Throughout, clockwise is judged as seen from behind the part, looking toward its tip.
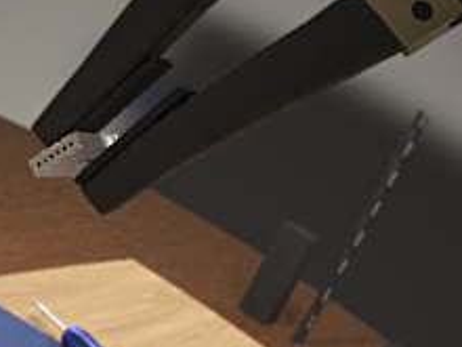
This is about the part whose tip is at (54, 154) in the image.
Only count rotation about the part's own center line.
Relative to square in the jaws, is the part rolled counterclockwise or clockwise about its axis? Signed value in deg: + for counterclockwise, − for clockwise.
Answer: 10

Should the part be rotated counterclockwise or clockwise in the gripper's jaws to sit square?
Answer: Clockwise

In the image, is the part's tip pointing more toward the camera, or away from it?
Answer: Toward
